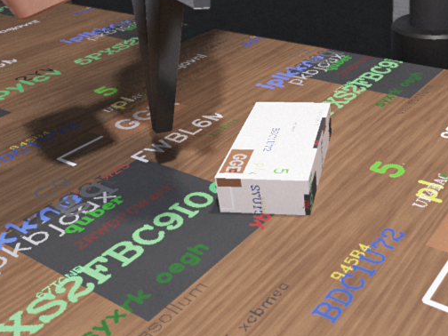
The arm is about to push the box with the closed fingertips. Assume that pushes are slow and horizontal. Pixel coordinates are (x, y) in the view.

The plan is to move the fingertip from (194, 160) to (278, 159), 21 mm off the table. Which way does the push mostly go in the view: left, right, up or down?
right

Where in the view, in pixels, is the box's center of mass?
(280, 152)

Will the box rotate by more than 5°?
Yes
